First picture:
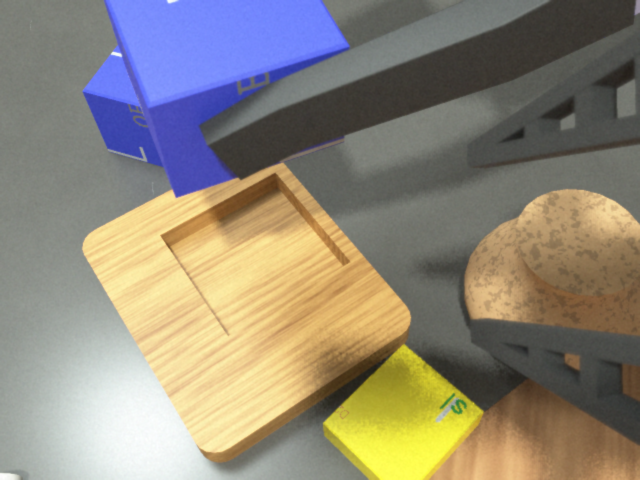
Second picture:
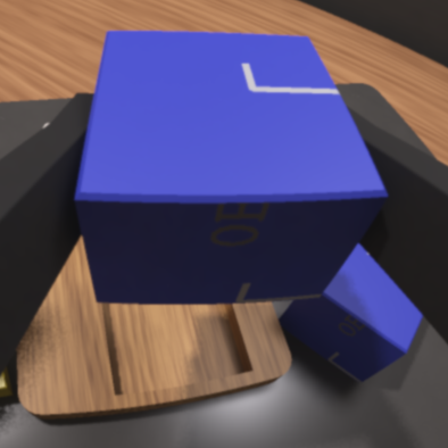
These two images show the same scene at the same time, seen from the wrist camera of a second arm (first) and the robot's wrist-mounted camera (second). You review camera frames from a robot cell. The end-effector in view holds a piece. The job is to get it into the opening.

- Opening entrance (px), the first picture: (253, 248)
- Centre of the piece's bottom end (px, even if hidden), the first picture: (232, 107)
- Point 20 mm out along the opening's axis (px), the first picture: (247, 223)
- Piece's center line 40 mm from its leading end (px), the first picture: (219, 19)
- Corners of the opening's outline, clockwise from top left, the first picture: (159, 235), (275, 172), (350, 261), (228, 336)
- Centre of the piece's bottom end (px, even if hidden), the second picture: (204, 215)
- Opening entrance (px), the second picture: (172, 323)
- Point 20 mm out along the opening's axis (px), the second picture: (178, 306)
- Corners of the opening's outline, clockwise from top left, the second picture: (97, 274), (218, 260), (253, 370), (114, 395)
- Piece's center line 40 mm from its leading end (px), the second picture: (222, 114)
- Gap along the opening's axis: 91.9 mm
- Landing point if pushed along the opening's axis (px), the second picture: (167, 329)
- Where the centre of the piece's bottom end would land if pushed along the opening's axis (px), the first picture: (261, 249)
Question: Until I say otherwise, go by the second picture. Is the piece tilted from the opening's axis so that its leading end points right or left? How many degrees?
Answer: Right, 3.7°
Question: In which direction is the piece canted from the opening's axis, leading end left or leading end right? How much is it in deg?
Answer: Right, 3.7°
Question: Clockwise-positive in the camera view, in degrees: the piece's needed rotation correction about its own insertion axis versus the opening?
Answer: -11.2°
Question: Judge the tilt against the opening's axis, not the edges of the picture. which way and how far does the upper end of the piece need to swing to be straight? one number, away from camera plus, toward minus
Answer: +2.5°
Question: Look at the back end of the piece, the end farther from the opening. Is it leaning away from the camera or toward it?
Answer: Toward it
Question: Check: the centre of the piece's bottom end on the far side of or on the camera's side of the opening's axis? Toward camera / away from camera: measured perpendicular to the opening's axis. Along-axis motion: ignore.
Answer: Camera's side
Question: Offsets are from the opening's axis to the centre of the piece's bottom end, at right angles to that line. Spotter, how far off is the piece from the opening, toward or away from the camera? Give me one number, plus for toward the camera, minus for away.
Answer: +3.6 mm
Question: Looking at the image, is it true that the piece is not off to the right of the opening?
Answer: Yes
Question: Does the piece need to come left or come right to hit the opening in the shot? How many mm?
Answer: Right, 1.3 mm
